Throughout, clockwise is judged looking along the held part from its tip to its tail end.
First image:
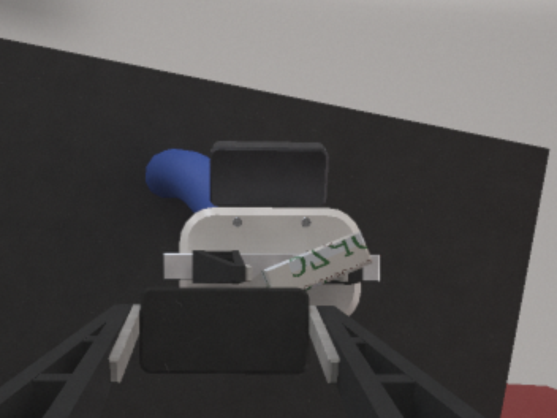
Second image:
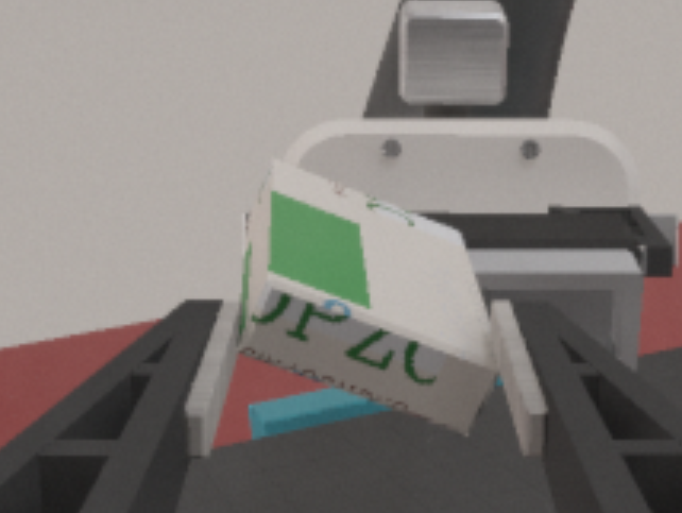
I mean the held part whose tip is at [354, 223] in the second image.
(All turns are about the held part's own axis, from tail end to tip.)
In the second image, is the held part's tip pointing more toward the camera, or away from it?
away

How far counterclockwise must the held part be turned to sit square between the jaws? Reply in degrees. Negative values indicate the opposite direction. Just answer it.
-22.8
